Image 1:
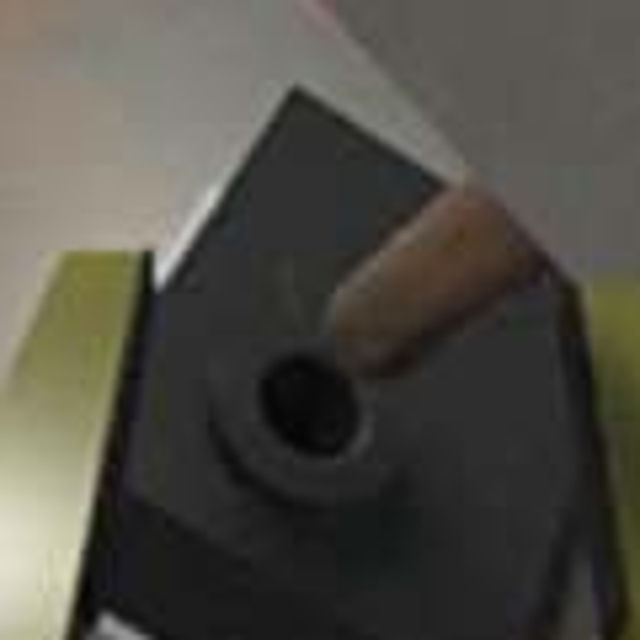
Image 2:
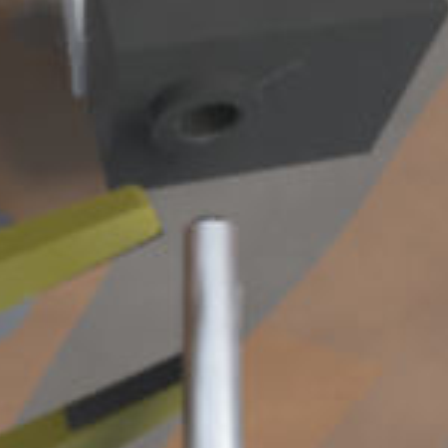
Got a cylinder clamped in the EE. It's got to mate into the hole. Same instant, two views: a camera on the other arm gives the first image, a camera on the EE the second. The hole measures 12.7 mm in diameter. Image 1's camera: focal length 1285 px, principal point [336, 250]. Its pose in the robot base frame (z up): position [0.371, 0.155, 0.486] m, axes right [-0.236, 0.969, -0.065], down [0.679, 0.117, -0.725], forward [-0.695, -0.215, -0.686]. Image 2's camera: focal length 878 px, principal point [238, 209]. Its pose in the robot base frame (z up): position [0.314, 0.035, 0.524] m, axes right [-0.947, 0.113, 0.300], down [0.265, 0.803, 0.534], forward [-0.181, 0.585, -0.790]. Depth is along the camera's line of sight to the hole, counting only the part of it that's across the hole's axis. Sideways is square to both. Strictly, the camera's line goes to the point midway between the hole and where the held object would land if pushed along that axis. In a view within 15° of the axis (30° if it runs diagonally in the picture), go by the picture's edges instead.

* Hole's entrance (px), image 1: [314, 405]
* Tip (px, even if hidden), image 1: [370, 333]
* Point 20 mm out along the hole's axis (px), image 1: [395, 318]
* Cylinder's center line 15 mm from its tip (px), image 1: [434, 283]
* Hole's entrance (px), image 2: [208, 123]
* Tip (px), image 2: [210, 224]
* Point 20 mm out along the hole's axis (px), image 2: [234, 211]
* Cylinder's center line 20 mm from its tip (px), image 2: [211, 328]
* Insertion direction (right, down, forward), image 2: [-0.26, -0.88, 0.40]
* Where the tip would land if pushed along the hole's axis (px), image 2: [181, 121]
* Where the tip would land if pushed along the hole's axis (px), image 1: [278, 433]
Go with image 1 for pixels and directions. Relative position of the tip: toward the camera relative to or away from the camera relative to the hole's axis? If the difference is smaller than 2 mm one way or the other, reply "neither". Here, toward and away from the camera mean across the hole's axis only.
Toward
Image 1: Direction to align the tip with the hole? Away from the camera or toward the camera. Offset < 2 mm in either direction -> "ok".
Away
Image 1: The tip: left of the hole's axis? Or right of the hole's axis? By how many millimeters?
0.8 mm left
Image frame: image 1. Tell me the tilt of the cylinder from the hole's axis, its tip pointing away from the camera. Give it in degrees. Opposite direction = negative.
13
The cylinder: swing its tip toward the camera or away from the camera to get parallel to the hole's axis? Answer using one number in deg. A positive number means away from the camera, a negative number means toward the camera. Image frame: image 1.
-13
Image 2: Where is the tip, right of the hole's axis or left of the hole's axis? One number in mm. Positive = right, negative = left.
-5.0
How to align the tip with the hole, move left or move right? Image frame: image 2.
Right
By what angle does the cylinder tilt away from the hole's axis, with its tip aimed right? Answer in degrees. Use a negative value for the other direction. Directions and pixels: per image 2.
14
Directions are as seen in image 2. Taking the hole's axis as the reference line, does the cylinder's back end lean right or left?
Left
